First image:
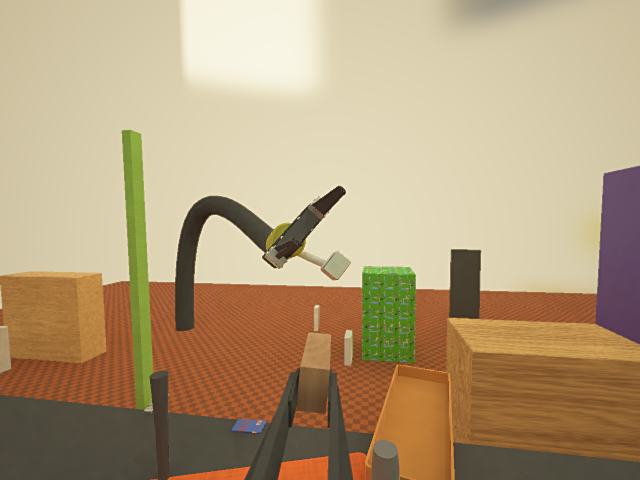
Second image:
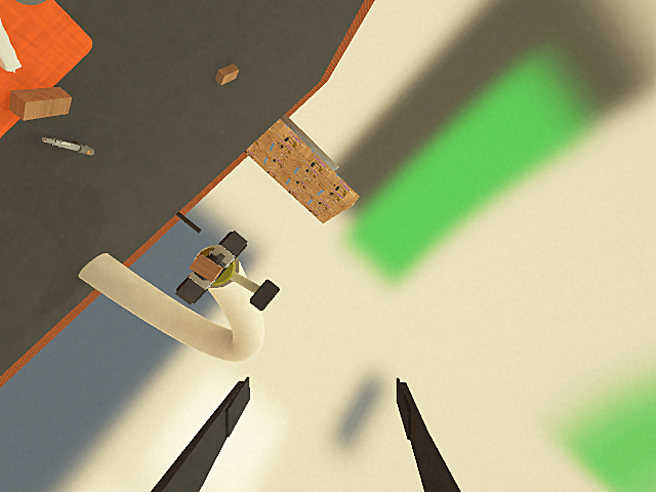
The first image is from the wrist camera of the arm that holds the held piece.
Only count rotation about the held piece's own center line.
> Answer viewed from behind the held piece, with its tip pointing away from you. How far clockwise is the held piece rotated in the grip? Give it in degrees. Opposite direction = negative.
6

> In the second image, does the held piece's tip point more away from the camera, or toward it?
Toward

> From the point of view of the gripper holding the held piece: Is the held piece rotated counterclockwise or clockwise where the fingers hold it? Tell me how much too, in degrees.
6° clockwise
